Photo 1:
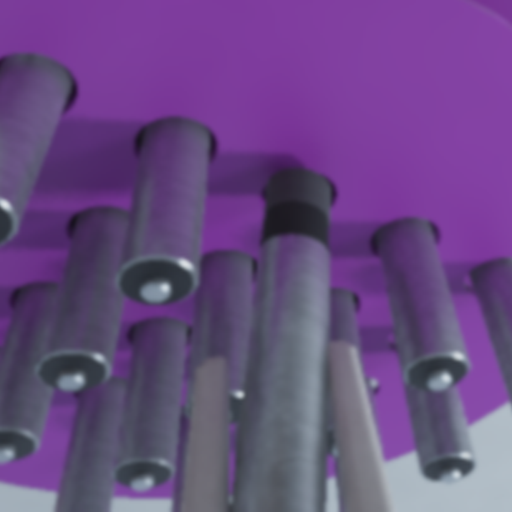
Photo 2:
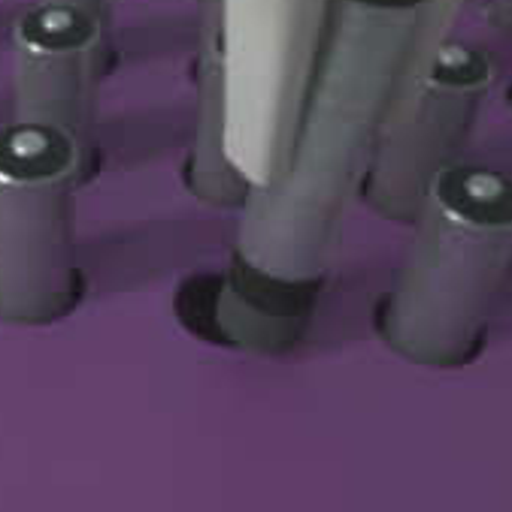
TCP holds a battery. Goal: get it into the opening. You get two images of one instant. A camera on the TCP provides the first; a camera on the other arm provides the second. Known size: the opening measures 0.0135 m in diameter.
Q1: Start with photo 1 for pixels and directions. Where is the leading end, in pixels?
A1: [298, 186]
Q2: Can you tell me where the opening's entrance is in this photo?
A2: [298, 197]
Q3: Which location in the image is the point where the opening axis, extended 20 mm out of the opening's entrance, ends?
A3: [308, 322]
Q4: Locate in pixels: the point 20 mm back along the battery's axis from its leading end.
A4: [290, 317]
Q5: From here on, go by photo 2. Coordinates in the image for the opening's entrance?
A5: [228, 304]
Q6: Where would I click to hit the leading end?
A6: [259, 323]
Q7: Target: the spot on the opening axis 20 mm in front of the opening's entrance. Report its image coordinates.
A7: [251, 181]
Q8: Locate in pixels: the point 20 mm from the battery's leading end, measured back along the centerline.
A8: [304, 188]
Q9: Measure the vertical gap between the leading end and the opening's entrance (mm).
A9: 2
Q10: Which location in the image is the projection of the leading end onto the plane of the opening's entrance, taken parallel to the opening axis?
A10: [256, 335]
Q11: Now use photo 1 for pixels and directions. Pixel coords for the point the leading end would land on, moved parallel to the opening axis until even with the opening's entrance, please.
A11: [297, 175]
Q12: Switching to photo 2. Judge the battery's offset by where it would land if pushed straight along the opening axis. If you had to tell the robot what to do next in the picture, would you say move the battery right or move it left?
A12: I'd say move it left.
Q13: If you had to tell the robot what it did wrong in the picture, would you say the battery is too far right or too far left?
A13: I'd say it's too far right.
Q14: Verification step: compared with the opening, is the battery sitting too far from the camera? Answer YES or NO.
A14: NO
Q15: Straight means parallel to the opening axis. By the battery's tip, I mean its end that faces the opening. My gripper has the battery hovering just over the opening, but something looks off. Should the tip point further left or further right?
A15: Further right.
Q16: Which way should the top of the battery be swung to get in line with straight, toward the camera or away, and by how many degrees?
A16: Toward the camera, 5.9°
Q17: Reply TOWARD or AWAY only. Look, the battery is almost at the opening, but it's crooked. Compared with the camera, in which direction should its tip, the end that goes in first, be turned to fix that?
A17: AWAY
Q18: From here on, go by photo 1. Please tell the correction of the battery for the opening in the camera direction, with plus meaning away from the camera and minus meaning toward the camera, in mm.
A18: +6 mm
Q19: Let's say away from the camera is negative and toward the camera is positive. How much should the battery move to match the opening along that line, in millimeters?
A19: -6 mm
